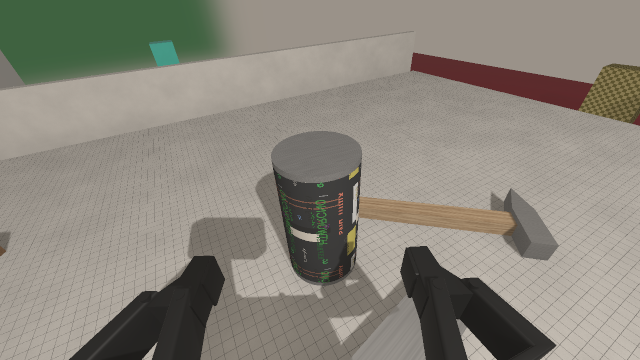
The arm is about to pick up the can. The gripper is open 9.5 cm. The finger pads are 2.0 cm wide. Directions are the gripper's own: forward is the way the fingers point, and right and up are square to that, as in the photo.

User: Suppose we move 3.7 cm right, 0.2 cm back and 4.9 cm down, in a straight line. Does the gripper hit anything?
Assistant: No

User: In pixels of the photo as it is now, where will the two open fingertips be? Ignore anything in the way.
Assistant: (299, 314) and (451, 308)

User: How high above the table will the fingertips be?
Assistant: 5.1 cm

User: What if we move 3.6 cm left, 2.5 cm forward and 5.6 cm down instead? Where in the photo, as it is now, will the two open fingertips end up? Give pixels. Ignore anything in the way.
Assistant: (203, 285) and (332, 279)

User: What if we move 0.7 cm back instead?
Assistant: (215, 280) and (406, 272)

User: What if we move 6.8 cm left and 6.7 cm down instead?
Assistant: (149, 331) and (287, 325)

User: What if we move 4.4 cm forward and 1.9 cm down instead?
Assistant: (246, 229) and (381, 223)
